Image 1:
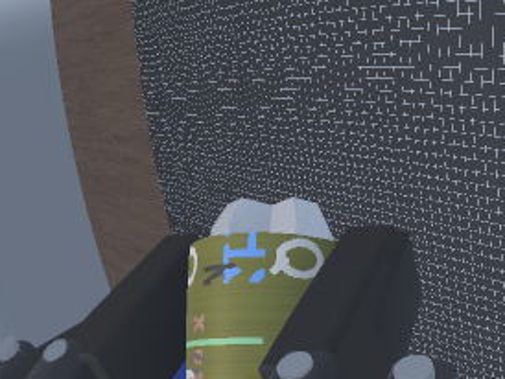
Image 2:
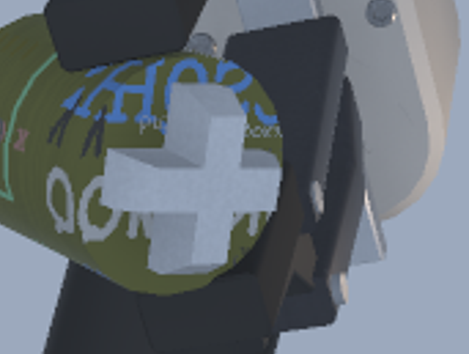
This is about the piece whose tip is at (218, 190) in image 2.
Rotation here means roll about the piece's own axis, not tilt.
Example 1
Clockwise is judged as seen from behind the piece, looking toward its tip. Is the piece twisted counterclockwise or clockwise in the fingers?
Counterclockwise
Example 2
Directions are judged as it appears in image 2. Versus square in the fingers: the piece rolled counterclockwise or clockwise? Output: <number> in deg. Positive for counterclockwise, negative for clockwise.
-26
